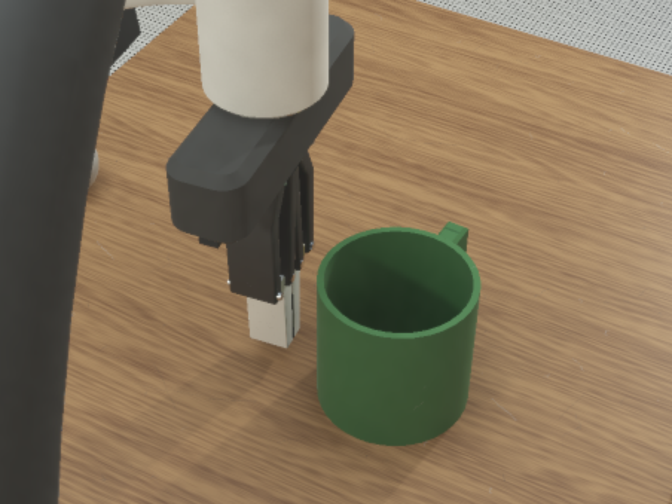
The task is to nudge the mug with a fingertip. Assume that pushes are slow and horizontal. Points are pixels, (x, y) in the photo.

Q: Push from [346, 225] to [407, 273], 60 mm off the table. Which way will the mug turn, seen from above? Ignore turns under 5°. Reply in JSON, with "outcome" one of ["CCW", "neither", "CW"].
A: {"outcome": "CW"}

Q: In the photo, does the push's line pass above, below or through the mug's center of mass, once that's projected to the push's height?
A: Above it

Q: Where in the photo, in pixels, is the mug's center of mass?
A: [400, 338]
